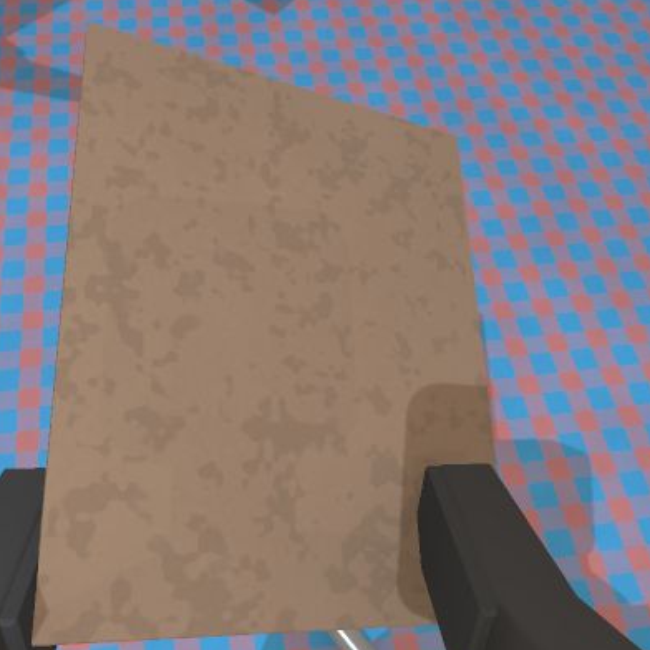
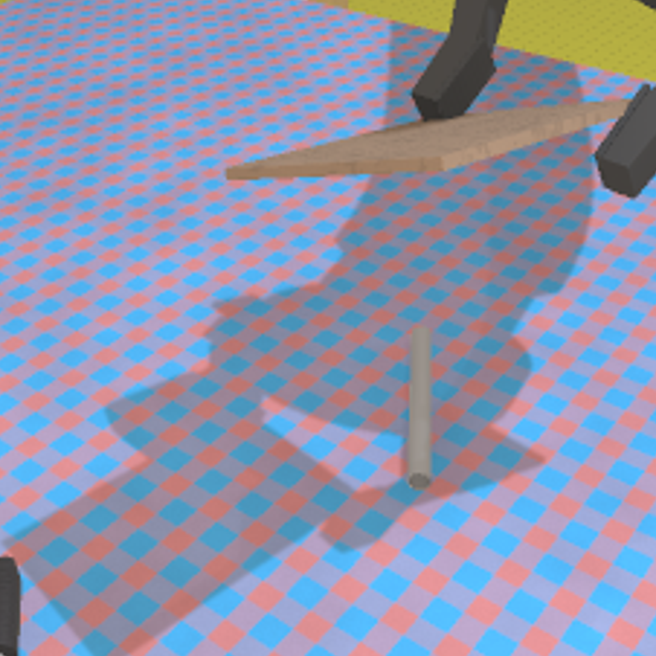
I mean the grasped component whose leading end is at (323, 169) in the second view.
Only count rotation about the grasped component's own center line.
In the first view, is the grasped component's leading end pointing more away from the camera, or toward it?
away
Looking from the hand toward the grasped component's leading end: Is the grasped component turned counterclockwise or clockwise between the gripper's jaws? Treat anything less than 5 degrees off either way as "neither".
clockwise
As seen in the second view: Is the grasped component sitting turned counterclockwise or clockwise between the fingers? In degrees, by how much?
counterclockwise, 21 degrees
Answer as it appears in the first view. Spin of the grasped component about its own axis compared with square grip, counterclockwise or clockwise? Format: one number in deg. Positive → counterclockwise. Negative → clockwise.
-21
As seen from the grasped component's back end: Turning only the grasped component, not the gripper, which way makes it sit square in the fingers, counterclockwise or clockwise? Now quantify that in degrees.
counterclockwise, 21 degrees
